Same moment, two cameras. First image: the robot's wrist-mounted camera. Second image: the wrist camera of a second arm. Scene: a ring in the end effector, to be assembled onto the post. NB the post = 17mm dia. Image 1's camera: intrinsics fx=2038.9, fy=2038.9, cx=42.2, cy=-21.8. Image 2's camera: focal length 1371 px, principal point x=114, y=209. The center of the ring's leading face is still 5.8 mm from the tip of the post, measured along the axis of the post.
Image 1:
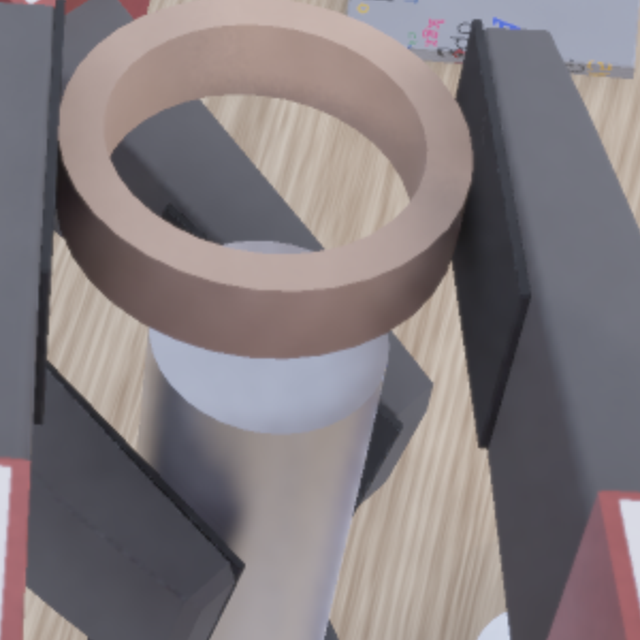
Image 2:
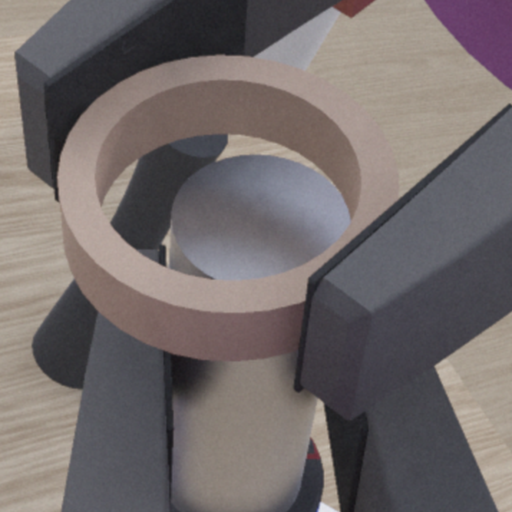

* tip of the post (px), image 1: x=268, y=333
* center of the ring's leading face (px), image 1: x=254, y=203
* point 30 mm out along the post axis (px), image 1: x=318, y=29
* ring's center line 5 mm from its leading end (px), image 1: x=261, y=154
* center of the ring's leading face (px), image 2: x=224, y=227
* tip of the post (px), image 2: x=261, y=219
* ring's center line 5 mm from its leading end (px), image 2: x=226, y=190
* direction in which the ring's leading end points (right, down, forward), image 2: [0.03, 0.64, 0.77]
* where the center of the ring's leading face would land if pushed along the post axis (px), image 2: x=220, y=268
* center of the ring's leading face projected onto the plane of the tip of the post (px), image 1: x=247, y=255

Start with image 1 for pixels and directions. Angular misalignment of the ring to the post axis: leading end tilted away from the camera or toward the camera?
toward

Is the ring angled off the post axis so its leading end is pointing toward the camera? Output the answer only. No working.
yes

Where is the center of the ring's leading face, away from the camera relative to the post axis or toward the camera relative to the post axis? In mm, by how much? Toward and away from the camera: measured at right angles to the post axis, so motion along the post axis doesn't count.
away, 6.7 mm

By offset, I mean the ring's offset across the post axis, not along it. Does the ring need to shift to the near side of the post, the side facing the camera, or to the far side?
near

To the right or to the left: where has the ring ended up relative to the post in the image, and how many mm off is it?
To the left, 2.4 mm

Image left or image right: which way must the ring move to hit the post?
Image right

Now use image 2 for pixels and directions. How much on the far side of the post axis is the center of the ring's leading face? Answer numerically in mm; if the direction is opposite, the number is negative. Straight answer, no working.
-6.4

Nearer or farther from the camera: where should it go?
farther

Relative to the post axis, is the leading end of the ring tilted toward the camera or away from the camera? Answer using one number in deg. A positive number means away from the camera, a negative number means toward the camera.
2

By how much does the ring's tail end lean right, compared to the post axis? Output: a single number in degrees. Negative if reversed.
-1
